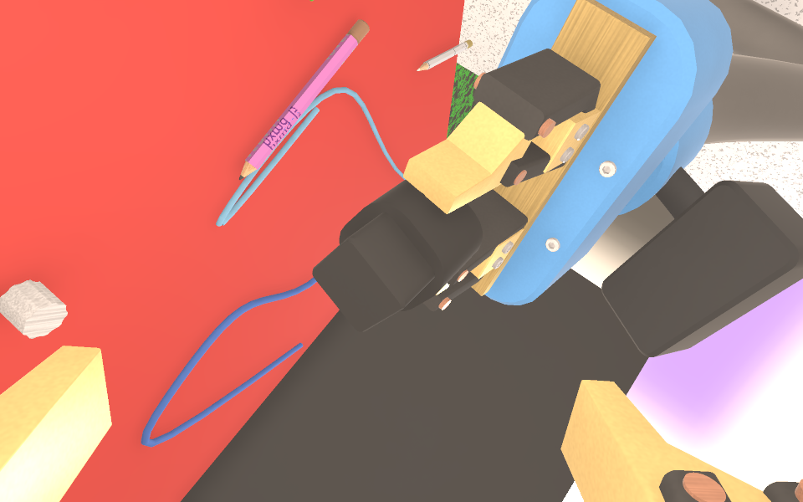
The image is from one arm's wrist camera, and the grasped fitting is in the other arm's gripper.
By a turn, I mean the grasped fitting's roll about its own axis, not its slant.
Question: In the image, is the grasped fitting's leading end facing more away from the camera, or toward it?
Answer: Toward
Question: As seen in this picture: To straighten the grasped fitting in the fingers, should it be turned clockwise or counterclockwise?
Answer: Counterclockwise
